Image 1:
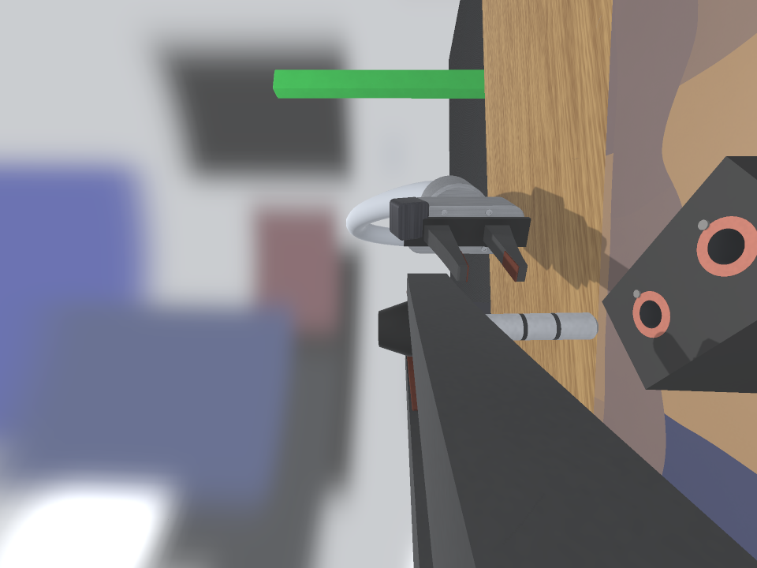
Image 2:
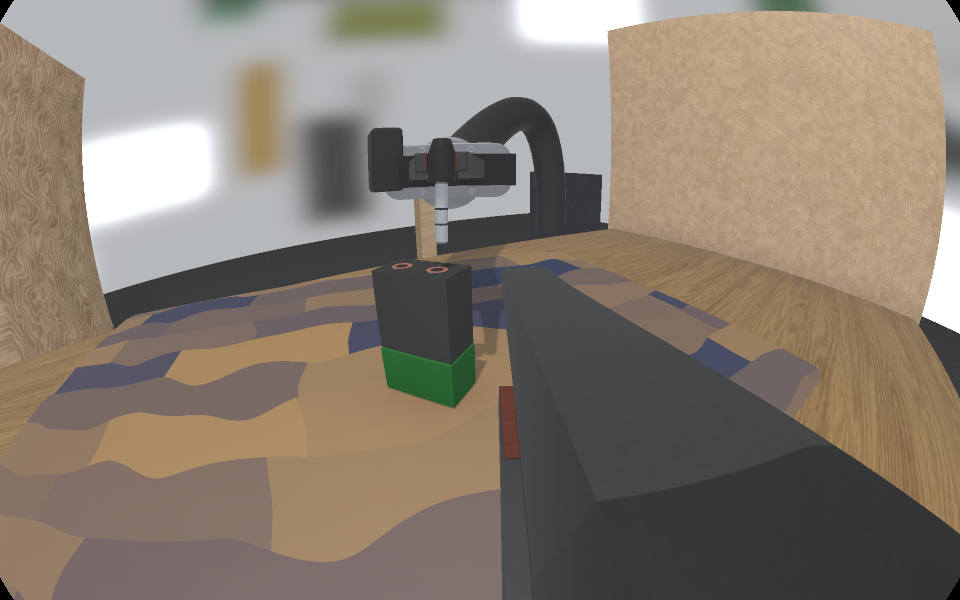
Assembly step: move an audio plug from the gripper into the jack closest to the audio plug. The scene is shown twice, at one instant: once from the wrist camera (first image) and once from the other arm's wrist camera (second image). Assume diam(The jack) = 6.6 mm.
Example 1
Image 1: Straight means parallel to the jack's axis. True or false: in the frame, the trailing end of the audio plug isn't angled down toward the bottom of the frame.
False
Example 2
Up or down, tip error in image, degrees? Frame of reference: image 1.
Up 2°
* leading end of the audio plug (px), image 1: [592, 325]
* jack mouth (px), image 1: [650, 314]
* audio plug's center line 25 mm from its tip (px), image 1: [486, 327]
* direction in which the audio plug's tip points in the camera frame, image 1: [1.00, -0.02, -0.03]
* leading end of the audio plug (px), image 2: [441, 242]
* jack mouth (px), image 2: [437, 269]
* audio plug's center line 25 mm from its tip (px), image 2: [441, 192]
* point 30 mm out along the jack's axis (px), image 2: [434, 210]
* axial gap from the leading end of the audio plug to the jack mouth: 13.4 mm
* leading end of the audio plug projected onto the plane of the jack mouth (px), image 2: [442, 268]
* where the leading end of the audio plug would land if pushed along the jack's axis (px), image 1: [650, 327]
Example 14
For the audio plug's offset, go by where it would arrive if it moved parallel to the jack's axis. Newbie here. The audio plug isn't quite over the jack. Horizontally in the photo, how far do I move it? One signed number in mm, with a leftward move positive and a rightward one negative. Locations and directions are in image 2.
+2.9 mm
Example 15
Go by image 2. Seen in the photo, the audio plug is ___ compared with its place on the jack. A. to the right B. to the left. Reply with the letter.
A
